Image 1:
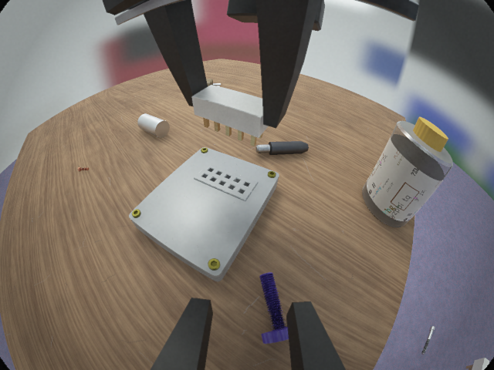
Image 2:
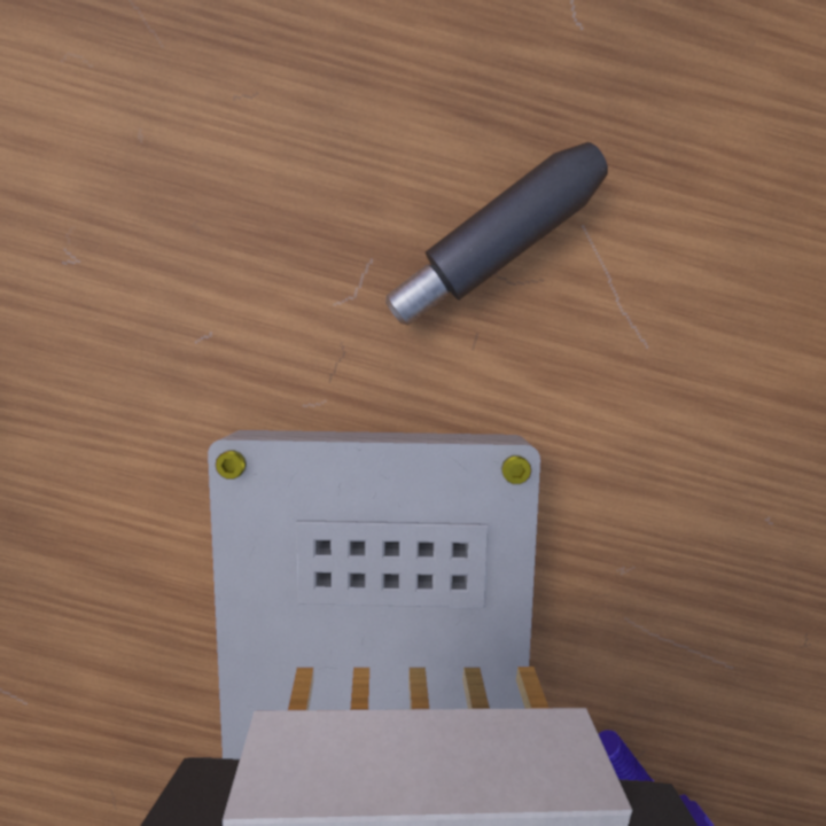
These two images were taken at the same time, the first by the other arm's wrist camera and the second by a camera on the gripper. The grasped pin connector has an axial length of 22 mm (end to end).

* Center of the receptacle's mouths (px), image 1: [225, 179]
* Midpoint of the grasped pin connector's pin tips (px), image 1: [232, 130]
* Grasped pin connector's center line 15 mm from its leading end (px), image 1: [232, 109]
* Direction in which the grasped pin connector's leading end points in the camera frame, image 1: [-0.05, 0.57, 0.82]
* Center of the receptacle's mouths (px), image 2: [391, 566]
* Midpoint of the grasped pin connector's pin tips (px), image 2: [415, 695]
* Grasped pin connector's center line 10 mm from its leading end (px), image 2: [420, 761]
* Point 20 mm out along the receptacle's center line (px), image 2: [385, 613]
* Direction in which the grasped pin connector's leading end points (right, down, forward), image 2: [-0.06, -0.29, 0.95]
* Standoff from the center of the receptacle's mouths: 42.3 mm
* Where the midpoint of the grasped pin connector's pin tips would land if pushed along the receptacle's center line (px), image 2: [416, 564]
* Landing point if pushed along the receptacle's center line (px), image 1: [232, 181]

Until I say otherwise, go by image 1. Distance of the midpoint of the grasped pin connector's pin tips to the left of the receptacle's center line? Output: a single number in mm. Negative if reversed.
-5.2

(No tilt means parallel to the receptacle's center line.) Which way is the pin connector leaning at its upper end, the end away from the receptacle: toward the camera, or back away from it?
Toward the camera

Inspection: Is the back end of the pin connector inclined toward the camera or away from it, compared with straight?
The back end is inclined 9° toward the camera.

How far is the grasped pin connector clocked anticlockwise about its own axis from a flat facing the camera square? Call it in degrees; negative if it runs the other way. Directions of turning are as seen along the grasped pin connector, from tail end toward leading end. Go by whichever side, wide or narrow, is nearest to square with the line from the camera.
-33

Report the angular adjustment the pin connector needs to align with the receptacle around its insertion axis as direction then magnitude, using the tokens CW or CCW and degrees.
CCW 2

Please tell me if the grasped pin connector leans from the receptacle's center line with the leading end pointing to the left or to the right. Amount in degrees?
1° right

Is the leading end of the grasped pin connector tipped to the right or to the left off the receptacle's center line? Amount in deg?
1° right

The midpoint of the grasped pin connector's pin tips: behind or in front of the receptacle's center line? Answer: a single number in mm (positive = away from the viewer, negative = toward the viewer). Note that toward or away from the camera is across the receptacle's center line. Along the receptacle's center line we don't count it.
-2.6

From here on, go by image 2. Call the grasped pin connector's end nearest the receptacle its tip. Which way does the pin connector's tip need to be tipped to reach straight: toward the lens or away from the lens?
Away from the lens, by 8°.

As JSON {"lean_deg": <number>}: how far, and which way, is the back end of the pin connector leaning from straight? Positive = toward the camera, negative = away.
{"lean_deg": -8}
